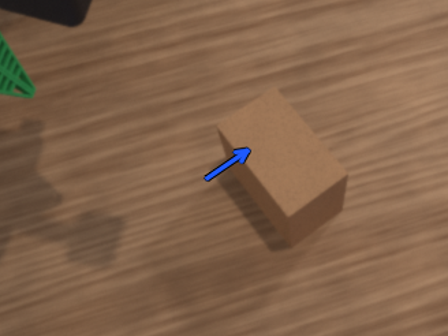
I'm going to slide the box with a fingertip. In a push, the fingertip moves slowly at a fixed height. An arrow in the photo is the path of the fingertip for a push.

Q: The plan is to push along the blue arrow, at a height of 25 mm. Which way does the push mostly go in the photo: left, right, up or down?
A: right

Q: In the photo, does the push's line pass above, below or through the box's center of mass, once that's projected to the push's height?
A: Above it

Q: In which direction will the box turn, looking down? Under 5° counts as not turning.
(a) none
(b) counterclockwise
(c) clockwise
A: c
